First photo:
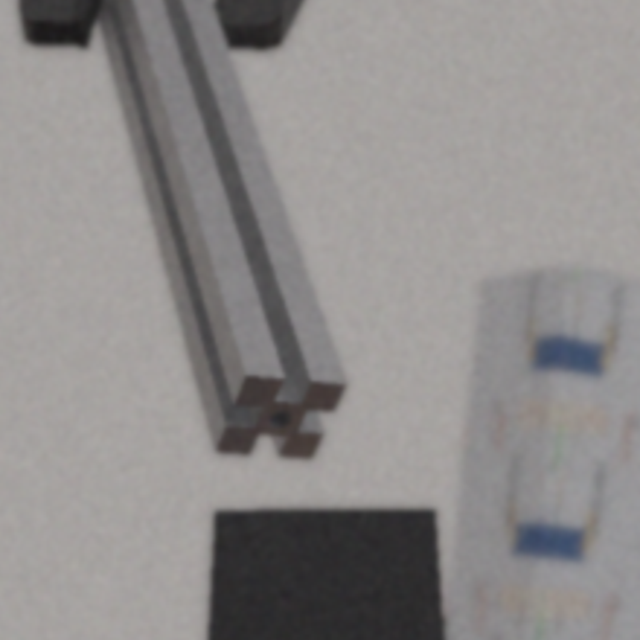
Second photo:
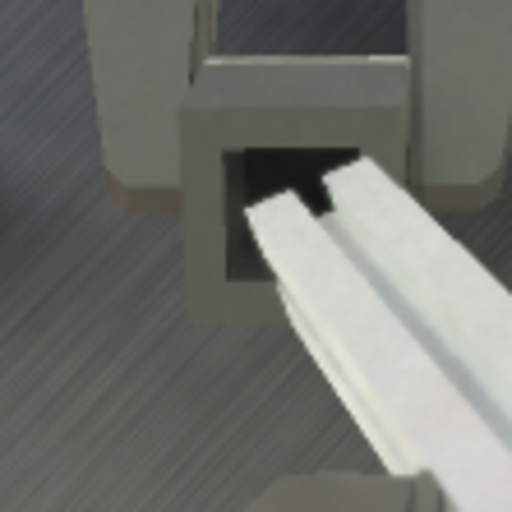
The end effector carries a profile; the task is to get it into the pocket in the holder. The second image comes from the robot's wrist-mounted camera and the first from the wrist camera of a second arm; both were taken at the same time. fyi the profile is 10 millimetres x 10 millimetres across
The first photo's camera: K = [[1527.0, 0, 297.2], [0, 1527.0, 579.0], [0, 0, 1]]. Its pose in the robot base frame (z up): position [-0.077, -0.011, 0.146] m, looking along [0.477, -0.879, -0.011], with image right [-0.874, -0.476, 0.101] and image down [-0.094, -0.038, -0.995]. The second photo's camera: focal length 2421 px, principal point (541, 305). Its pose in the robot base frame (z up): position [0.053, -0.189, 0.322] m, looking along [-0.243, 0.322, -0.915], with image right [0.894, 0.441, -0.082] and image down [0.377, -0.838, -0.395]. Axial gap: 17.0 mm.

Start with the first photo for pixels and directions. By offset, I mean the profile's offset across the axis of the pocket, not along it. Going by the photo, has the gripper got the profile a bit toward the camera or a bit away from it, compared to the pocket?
A bit toward the camera, 1.8 mm.
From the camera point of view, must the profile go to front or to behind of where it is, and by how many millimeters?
To behind, 1.8 mm
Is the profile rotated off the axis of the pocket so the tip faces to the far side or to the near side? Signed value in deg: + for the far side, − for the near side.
0
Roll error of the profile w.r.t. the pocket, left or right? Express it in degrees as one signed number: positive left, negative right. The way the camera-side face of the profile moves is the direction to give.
-20
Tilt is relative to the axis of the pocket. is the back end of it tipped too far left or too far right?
left
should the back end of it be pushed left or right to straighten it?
right
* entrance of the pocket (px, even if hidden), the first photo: (325, 577)
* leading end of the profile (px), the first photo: (280, 419)
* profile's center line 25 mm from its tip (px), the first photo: (226, 246)
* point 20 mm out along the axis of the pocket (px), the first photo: (324, 410)
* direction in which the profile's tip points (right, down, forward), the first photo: [0.23, 0.77, -0.60]
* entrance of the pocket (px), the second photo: (293, 215)
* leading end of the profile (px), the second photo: (331, 243)
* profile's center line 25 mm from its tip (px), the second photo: (401, 328)
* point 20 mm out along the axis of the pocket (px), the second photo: (275, 277)
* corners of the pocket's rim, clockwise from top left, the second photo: (222, 148), (360, 147), (363, 280), (226, 282)
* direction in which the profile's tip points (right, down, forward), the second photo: [-0.27, -0.25, 0.93]
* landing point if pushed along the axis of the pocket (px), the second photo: (341, 192)
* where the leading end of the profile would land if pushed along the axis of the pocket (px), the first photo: (278, 564)
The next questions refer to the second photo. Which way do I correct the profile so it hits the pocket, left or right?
left
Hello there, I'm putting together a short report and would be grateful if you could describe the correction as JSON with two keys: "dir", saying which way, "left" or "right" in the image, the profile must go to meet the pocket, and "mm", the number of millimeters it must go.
{"dir": "left", "mm": 4.0}
